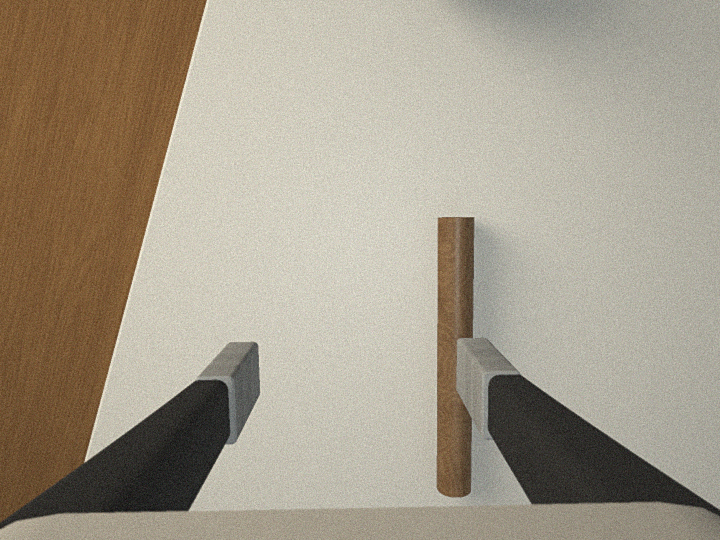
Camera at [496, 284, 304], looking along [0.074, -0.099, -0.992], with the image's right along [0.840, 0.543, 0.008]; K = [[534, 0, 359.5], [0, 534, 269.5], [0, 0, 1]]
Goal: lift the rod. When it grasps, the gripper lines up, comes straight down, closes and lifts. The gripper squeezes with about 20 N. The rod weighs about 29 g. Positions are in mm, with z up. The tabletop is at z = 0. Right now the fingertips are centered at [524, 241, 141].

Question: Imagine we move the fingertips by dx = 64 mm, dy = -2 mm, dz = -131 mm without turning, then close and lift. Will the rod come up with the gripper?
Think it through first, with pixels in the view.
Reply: Open fingertips: [394, 359] and [503, 357]
Their height above the table: 9 mm
Way in: clear.
The fingers overlap it by 11 mm from their tips.
Width at the pads: 19 mm
Once gripped, the pads press on it head-on.
Weight: about 29 g
Center of mass: [454, 357], 1 mm horizontally from the middle of where it's gripped
The pads can hold that.
Answer: Yes

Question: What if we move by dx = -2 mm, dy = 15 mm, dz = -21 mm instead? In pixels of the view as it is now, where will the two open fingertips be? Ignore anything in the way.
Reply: [287, 312] and [463, 309]

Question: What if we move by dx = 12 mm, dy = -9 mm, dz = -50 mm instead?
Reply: [294, 363] and [445, 360]

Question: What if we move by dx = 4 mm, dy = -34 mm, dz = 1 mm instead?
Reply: [213, 462] and [407, 459]

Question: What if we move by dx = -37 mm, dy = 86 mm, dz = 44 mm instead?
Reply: [287, 12] and [579, 8]
